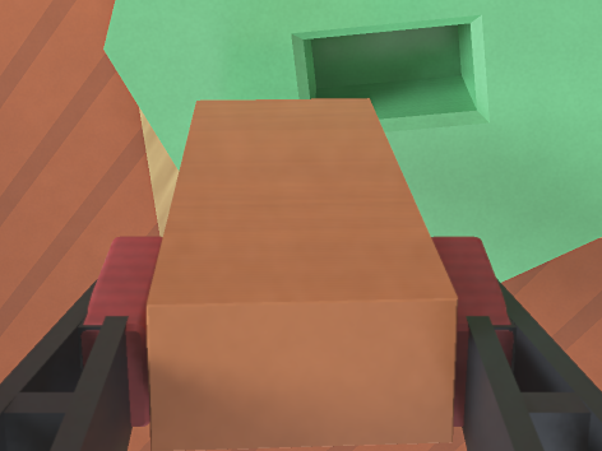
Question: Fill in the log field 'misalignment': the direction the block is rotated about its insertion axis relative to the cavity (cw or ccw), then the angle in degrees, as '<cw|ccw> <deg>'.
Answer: cw 6.7

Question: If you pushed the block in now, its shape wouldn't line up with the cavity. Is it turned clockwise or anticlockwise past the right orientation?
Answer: It's turned clockwise past it.

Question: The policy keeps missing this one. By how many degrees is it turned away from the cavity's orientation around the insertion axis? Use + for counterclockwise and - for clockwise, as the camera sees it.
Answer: -6.7°

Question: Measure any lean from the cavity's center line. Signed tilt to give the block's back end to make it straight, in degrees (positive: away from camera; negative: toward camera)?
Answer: +3.1°

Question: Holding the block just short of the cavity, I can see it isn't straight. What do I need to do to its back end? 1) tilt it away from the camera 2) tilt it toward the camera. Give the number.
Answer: 1

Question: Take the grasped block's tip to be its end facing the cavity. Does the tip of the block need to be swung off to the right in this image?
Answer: Yes.

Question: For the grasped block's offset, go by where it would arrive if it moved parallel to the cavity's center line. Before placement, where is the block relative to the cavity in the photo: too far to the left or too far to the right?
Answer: It's too far to the left.

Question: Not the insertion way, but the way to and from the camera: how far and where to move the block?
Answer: 6.5 mm closer to the camera

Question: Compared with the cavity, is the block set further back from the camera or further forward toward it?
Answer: Further back

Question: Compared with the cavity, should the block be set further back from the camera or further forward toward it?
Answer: Further forward
